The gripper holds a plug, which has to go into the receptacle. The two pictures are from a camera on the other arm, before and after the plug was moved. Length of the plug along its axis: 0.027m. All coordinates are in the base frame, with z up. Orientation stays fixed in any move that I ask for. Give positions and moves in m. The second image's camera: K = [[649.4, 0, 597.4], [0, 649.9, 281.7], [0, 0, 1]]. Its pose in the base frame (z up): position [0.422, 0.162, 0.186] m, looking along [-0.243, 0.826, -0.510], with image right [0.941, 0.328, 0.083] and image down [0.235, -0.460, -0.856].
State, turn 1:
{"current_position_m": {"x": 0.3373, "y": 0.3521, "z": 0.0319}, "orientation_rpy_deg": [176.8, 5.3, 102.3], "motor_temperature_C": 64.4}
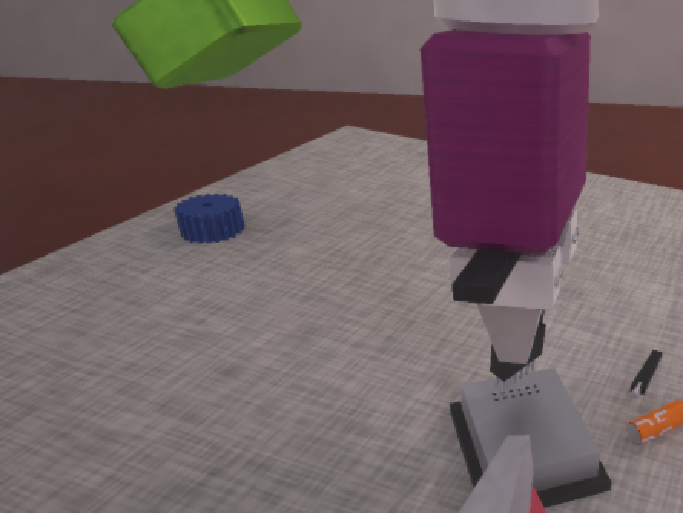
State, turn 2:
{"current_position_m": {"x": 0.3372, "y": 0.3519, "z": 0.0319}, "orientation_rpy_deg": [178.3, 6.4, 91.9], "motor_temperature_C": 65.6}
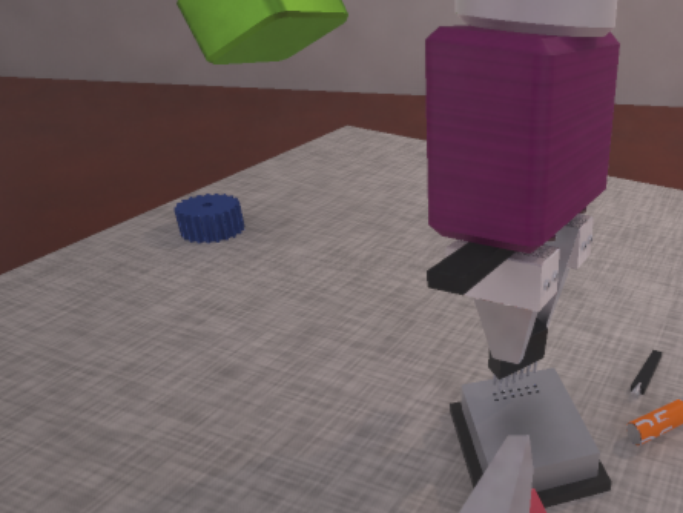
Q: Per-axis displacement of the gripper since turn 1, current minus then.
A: {"x": -0.0001, "y": -0.0002, "z": 0.0000}
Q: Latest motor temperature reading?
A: 65.6 C
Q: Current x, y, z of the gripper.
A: {"x": 0.3372, "y": 0.3519, "z": 0.0319}
